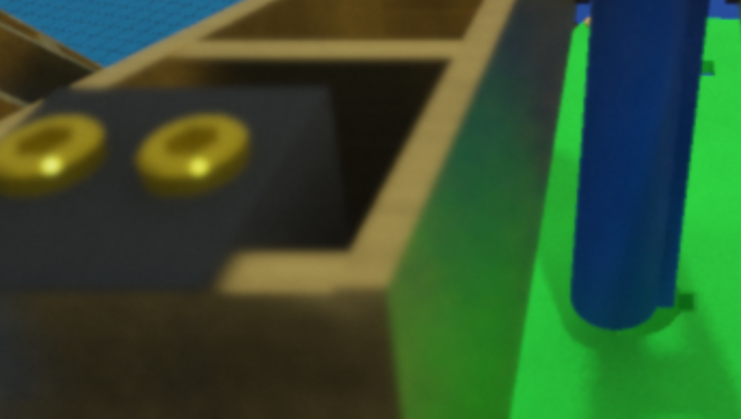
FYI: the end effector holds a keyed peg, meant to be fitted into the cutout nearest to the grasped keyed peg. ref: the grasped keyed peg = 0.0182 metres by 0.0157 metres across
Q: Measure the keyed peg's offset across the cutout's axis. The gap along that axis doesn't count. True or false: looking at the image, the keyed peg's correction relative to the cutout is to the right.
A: True
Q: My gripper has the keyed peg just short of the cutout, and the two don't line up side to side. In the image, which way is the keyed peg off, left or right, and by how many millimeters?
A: Left, 4.1 mm
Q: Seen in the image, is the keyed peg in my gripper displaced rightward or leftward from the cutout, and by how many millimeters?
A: Leftward, 4.1 mm
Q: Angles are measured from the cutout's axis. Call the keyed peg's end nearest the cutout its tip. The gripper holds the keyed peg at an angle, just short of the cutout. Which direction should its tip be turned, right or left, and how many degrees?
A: Right, 4 degrees
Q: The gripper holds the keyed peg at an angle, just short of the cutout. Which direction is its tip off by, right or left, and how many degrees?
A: Left, 4 degrees
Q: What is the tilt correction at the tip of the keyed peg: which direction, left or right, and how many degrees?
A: Right, 4°
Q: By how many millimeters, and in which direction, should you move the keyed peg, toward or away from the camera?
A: 6.7 mm away from the camera
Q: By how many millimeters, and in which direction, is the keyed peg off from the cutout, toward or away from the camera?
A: 6.7 mm toward the camera
